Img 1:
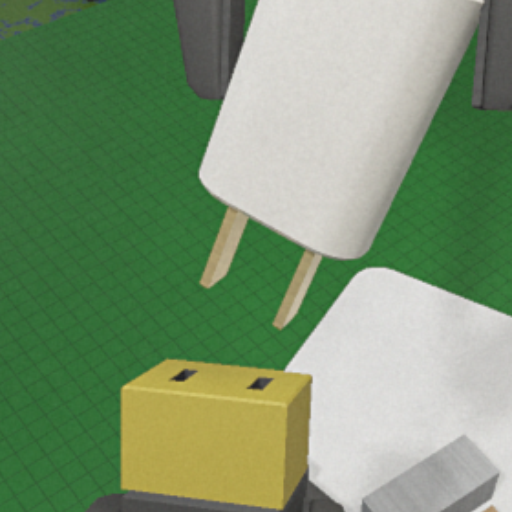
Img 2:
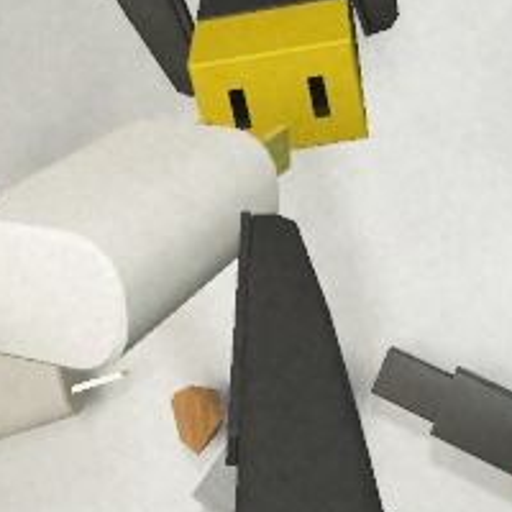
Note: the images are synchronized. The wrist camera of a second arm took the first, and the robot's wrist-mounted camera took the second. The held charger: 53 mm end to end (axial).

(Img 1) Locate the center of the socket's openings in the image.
(221, 379)

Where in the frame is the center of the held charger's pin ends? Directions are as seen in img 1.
(247, 300)

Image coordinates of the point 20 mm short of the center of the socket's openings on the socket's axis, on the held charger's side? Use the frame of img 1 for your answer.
(225, 254)

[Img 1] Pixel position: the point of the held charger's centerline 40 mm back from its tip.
(351, 52)

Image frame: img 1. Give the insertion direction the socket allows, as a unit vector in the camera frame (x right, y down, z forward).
[-0.06, 0.97, 0.23]

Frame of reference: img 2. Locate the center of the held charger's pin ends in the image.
(247, 141)

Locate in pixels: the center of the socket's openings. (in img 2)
(279, 103)

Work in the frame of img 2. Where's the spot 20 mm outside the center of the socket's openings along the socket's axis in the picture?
(277, 170)

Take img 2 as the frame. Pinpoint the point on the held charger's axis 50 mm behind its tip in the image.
(39, 282)

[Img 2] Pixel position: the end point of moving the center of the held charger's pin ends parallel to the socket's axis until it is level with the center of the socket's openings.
(250, 98)

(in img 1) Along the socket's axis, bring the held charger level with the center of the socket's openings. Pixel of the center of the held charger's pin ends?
(245, 384)

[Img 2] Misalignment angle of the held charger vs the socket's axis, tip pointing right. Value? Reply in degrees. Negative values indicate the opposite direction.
26

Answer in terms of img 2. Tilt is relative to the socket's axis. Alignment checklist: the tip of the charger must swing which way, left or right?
left

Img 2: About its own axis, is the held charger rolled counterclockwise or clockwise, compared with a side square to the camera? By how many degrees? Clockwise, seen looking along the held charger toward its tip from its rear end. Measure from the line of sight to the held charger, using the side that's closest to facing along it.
clockwise, 34°

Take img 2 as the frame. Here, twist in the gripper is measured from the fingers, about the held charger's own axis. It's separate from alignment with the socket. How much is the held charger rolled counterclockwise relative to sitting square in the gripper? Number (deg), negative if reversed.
6

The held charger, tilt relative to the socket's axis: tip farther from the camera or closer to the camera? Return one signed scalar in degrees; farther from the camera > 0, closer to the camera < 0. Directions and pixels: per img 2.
9

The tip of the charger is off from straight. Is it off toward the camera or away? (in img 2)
away

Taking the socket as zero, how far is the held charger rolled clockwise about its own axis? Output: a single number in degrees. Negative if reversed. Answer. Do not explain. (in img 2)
4

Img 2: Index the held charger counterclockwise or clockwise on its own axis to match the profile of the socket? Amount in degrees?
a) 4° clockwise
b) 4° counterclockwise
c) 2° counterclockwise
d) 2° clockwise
b

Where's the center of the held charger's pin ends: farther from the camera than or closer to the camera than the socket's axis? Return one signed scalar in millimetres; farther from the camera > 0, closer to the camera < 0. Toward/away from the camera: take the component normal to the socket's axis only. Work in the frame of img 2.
-1

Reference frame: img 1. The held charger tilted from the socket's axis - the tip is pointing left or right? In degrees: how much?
left, 18°

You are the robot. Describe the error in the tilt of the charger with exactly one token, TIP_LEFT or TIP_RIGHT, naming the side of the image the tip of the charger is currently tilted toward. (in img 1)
TIP_LEFT
